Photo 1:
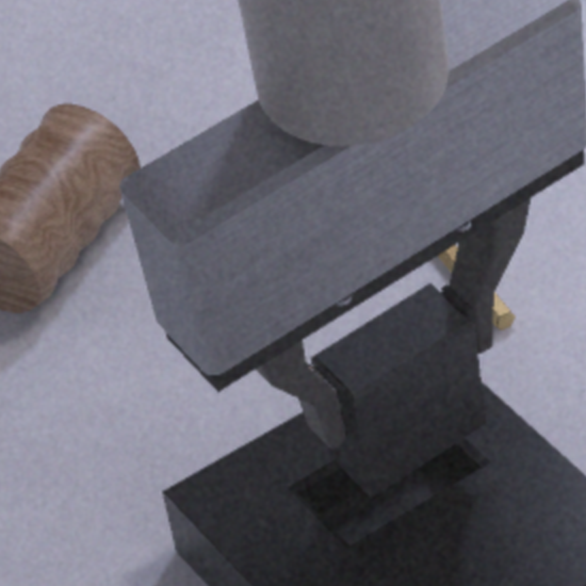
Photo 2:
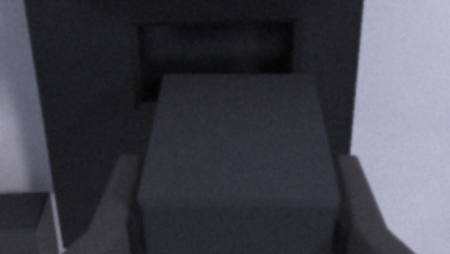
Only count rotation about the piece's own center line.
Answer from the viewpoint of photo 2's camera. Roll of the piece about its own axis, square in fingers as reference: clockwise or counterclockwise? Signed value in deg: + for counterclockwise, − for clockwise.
0.0

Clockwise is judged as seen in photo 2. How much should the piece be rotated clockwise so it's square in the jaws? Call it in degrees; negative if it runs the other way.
0.0

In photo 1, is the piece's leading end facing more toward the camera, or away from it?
away
